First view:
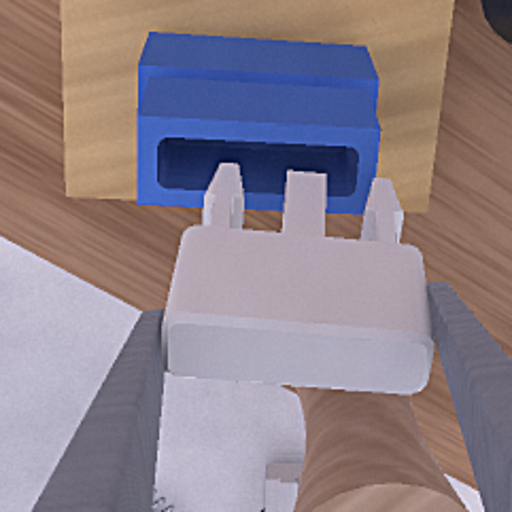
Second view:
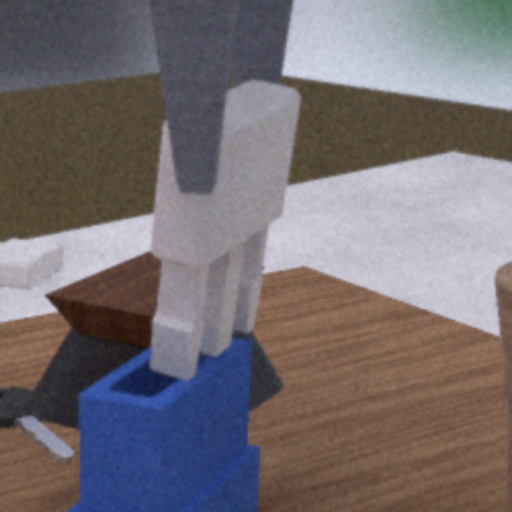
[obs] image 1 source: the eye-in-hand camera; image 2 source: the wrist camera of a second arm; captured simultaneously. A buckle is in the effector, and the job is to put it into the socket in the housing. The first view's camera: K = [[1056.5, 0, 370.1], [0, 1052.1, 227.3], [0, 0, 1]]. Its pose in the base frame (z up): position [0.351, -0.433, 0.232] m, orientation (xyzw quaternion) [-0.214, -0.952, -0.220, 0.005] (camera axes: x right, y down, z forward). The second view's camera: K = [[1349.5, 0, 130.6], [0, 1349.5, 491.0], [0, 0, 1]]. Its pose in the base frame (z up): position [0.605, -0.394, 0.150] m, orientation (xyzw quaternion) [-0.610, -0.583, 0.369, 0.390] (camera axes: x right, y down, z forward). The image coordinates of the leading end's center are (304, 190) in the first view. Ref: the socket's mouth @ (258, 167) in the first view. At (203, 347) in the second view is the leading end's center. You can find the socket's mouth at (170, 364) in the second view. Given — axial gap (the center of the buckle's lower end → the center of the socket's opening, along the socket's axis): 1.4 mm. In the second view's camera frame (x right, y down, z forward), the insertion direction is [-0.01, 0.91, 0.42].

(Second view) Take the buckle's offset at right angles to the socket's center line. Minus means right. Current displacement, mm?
-6.0 mm
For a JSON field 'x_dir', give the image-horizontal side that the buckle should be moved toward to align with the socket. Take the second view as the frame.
left
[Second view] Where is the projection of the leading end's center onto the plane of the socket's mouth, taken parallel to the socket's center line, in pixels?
(203, 354)
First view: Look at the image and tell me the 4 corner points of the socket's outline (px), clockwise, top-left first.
(157, 136), (360, 147), (355, 197), (157, 188)
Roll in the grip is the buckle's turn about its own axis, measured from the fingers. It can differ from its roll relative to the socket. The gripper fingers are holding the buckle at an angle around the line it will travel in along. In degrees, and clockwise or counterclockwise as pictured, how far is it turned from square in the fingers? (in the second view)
10 degrees, clockwise
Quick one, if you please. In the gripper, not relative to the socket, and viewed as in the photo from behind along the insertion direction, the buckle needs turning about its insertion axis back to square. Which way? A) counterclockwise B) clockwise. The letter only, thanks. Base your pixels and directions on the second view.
A
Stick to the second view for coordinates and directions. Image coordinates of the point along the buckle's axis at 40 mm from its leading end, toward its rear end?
(232, 129)
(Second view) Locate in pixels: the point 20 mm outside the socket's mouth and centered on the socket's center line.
(172, 254)
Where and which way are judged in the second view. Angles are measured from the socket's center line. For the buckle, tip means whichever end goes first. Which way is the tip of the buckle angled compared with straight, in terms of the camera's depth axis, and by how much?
Away from the camera, 6°
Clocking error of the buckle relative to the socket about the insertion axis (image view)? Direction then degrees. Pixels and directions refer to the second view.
CW 2 deg
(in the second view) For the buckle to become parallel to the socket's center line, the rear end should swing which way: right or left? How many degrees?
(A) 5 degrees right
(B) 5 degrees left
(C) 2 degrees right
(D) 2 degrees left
B
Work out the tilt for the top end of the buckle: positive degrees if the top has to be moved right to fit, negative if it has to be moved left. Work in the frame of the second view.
-5°
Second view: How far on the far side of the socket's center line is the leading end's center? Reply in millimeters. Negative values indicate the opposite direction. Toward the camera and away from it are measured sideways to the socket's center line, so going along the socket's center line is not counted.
5.7
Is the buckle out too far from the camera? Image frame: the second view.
Yes
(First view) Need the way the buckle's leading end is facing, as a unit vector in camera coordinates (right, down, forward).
[-0.03, -0.52, 0.85]
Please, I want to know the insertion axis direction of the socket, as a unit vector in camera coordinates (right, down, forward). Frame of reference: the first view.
[-0.10, -0.42, 0.90]
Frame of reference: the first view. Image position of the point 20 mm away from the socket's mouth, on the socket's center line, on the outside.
(259, 217)
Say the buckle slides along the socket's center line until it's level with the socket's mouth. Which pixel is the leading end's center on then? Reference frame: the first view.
(304, 187)
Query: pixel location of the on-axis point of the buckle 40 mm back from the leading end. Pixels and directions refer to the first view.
(298, 339)
